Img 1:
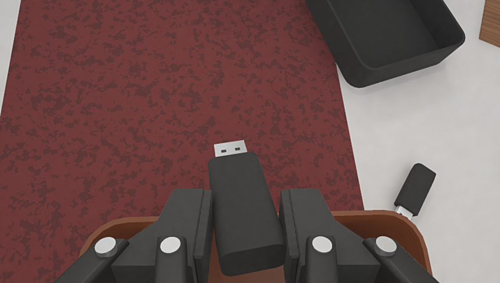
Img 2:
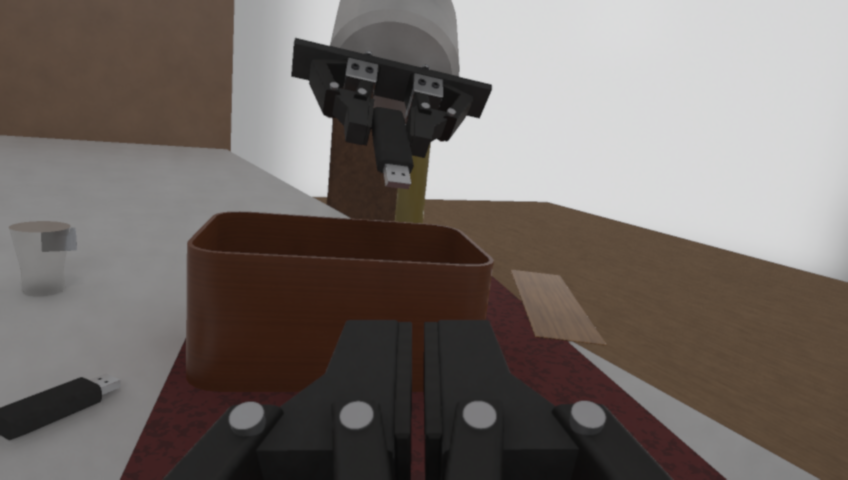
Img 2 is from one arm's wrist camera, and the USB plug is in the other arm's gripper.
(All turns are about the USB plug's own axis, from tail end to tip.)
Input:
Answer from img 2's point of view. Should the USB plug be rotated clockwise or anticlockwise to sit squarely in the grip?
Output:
anticlockwise
